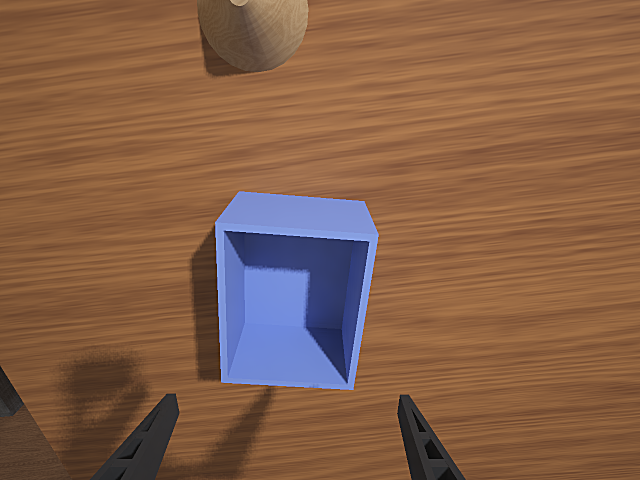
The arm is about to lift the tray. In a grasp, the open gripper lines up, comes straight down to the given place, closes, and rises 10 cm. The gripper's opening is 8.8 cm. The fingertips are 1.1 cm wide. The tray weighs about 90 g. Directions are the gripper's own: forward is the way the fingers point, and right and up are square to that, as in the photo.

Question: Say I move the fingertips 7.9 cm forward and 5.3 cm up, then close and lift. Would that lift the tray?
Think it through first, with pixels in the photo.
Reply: Open fingertips: [217, 212] and [377, 214]
Their height above the table: 3.4 cm
Way in: clear.
The fingers overlap it by 2.2 cm from their tips.
Width at the pads: 8.0 cm
Once gripped, the pads press on it head-on.
Weight: about 90 g
Center of mass: [295, 284], 5.0 cm horizontally from the middle of where it's gripped
The pads can hold that.
Answer: Yes.

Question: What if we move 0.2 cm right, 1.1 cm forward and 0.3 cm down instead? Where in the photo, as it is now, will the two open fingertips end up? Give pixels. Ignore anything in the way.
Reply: [193, 387] and [397, 388]
